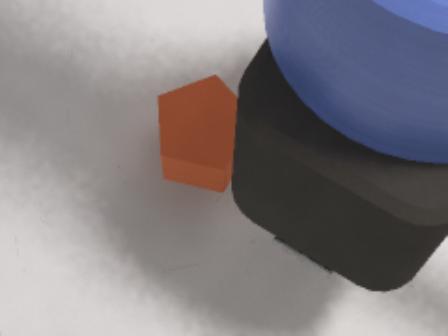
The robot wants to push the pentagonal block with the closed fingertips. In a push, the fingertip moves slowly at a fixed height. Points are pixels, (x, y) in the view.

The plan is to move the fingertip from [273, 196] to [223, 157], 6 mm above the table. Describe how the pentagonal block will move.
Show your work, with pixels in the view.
In the view, it goes mostly left.
The center of mass is at [203, 134]. Projected to the push's height, it's at [203, 141].
The push's line passes through the center of mass.
Pushing left, through the center of mass, slides it with almost no turn.
Answer: It slides along with almost no turn.
